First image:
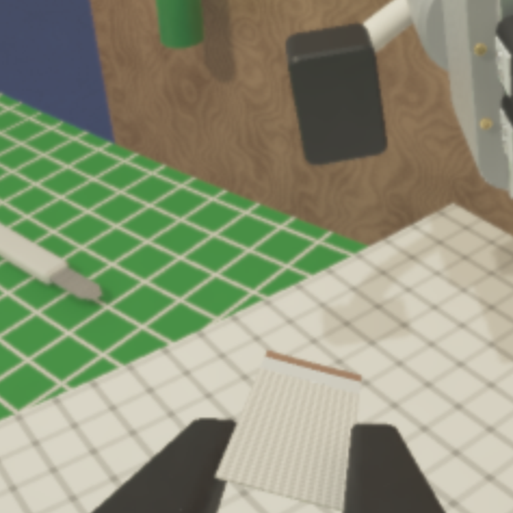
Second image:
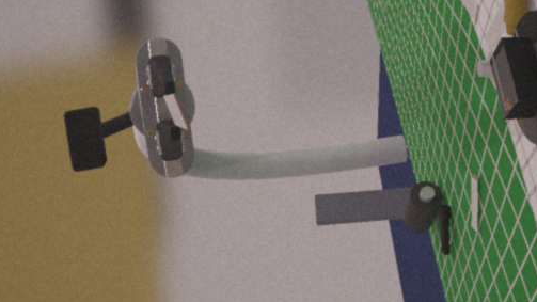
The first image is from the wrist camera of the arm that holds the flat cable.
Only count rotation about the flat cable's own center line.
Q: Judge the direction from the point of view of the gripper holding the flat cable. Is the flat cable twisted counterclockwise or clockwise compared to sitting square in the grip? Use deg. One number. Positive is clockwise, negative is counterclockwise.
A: 15
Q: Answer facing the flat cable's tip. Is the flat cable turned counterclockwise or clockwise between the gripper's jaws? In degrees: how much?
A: Counterclockwise, 15°
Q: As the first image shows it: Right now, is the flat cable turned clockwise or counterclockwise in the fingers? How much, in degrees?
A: Clockwise, 15°
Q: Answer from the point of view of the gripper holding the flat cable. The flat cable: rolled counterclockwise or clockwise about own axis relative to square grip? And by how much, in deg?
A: Clockwise, 15°
